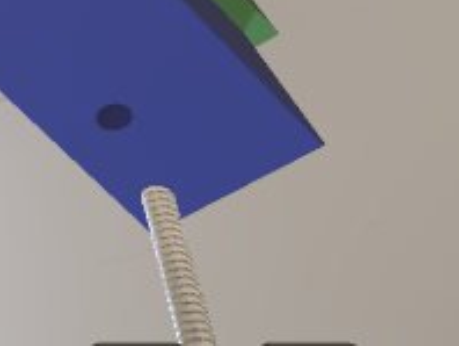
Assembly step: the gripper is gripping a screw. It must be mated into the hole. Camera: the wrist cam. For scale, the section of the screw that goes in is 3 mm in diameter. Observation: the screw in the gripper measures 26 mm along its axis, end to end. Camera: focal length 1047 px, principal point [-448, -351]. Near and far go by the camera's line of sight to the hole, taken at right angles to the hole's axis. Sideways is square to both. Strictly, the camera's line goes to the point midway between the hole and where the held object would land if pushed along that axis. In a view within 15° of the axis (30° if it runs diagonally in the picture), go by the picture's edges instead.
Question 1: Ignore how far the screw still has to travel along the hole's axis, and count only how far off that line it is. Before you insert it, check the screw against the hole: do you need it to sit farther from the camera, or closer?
Farther
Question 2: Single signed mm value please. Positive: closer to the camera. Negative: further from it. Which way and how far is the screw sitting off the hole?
3.3
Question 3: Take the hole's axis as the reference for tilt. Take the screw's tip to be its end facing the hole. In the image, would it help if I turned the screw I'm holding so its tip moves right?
No
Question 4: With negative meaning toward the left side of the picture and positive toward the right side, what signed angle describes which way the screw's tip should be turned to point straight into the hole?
-11.2°
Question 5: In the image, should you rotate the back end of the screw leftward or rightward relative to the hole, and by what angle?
Rightward, 11.2°
